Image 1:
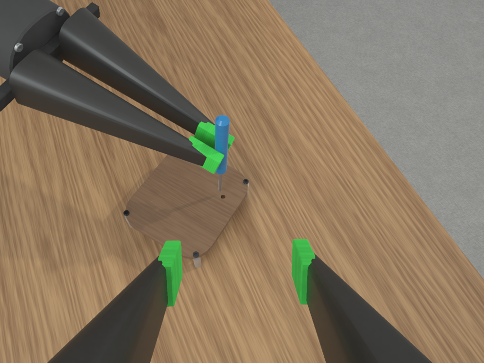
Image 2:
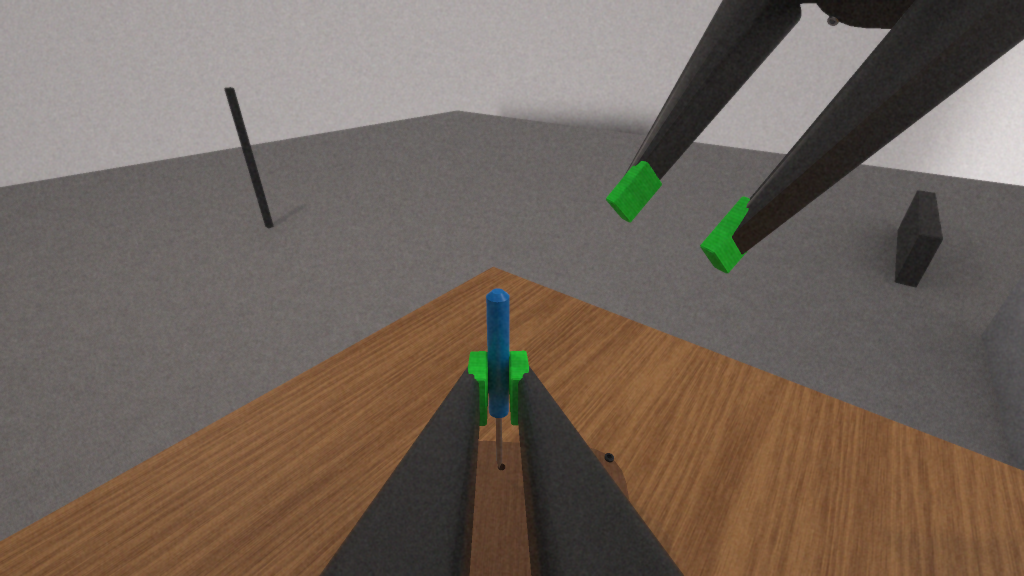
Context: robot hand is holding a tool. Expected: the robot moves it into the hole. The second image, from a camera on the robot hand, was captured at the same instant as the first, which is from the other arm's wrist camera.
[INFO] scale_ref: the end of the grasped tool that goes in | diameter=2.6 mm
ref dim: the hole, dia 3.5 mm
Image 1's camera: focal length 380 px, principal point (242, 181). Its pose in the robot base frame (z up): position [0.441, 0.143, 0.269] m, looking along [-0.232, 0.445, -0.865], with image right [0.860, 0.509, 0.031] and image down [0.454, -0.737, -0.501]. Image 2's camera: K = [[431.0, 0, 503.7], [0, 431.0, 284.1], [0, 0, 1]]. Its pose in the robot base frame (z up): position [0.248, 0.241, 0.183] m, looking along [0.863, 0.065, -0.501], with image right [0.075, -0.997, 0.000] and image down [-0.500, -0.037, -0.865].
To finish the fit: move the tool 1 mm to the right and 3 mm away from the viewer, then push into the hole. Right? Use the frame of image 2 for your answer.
Not yet. Swing the tool's upper end 2° toward the viewer, pivoting on its tip. Then make that move, and guide it straight in.
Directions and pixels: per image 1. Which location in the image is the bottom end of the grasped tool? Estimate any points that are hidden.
(219, 191)
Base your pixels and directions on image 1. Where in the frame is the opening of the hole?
(223, 196)
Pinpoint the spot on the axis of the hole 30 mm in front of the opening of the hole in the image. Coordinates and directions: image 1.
(222, 175)
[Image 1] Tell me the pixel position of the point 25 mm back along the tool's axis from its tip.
(220, 174)
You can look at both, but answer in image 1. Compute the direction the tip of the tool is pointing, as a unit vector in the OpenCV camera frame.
[-0.07, 0.48, 0.87]
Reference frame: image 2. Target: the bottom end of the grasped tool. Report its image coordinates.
(499, 467)
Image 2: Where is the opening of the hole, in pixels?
(501, 467)
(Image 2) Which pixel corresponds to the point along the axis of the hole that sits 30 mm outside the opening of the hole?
(501, 417)
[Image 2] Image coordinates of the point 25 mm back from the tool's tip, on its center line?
(498, 423)
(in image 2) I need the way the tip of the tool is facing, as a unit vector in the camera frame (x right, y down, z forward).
[0.00, 0.88, 0.47]
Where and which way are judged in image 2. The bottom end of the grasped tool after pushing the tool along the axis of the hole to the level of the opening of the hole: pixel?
(499, 473)
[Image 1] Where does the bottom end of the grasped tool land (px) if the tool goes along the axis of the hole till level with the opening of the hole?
(219, 194)
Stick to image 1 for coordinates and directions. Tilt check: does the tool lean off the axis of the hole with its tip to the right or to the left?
left
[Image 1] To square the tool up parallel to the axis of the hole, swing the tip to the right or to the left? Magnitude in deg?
2° right
